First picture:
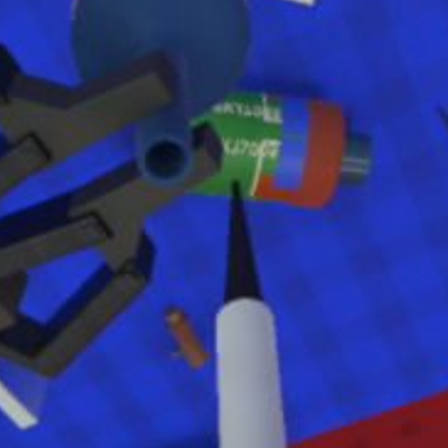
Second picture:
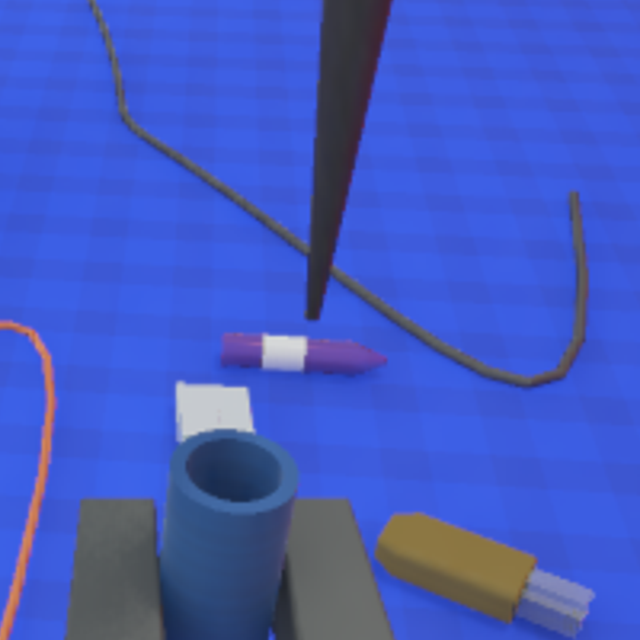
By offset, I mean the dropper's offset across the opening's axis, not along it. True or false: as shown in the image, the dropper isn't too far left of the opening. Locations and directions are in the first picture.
True
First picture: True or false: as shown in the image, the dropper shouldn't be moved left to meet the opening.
False
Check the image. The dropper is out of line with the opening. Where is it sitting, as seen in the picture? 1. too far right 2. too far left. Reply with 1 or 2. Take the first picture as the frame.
1
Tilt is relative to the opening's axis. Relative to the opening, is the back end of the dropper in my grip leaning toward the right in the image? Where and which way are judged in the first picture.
No
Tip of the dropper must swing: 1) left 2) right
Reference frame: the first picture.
1
